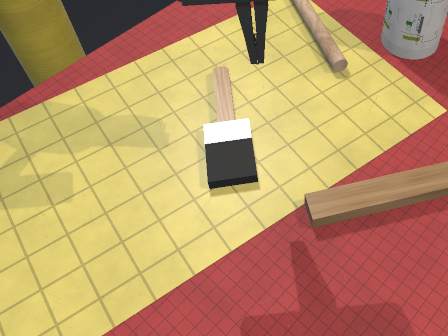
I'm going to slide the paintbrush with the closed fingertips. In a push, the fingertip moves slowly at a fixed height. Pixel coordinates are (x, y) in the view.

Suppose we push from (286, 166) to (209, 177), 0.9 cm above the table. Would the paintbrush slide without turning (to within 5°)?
No.
